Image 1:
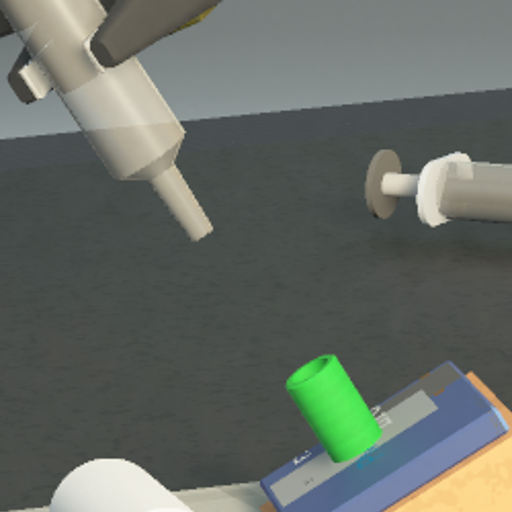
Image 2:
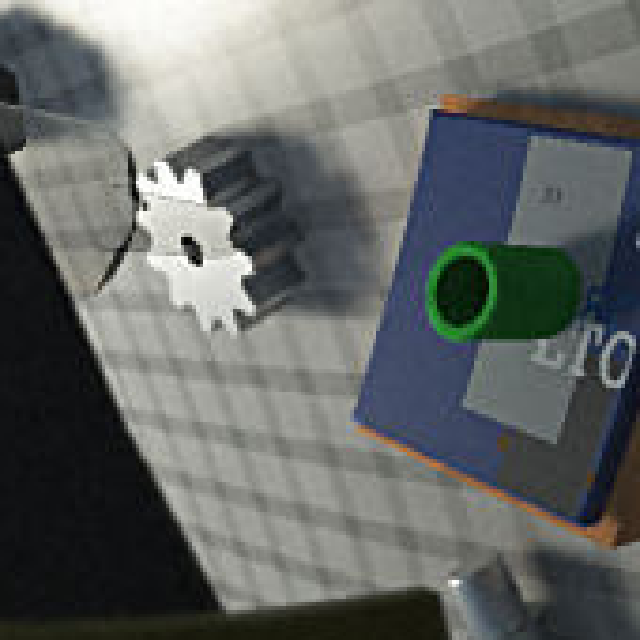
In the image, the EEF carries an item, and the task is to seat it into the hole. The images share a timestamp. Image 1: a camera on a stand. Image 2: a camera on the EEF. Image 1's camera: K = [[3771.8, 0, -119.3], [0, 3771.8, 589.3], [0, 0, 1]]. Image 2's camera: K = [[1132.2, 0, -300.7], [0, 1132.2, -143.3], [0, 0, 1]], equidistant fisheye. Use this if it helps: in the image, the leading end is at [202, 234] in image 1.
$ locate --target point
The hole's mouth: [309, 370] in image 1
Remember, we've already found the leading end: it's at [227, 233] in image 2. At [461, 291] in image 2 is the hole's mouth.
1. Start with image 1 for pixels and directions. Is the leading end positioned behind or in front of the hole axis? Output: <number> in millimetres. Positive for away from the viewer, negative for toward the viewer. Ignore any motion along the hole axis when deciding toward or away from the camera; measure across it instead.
-3.0
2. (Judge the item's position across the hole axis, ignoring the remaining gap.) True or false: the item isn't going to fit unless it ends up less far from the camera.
False
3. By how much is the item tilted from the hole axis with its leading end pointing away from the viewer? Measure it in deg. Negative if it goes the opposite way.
-3
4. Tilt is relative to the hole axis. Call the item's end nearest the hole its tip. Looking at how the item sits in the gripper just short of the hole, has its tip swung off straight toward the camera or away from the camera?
Its tip has swung 3° toward the camera.
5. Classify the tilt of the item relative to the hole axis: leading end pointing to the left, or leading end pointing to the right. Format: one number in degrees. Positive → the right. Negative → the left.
1
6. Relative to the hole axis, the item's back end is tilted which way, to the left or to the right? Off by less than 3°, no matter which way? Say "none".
none
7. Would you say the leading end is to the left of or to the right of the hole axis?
left
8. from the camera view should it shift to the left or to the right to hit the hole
to the right
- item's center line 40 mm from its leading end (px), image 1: [57, 16]
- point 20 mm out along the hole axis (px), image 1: [242, 264]
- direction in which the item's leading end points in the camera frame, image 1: [0.56, 0.80, 0.21]
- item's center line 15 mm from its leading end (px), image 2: [76, 212]
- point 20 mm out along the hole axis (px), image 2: [314, 283]
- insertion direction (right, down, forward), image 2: [0.95, 0.25, 0.19]
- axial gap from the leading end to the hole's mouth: 28.2 mm
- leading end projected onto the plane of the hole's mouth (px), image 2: [446, 254]
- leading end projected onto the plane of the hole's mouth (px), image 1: [297, 384]
